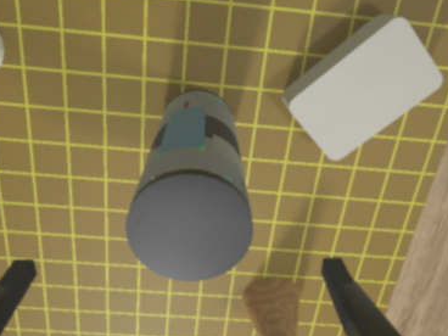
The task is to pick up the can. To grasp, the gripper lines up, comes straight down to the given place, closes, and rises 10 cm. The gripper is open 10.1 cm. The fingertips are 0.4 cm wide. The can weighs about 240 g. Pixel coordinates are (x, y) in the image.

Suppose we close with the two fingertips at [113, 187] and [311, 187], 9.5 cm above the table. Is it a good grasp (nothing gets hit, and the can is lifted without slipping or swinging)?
Yes
